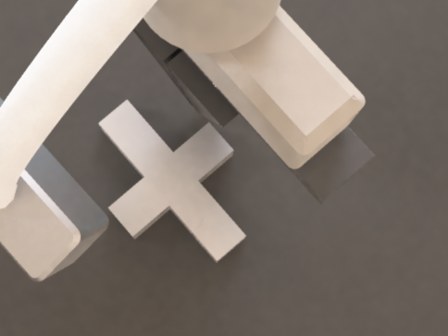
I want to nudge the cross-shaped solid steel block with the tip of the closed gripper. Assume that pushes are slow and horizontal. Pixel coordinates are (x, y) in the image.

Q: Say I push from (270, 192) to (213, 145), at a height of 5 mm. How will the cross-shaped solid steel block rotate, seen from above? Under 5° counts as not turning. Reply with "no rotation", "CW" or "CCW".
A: CCW
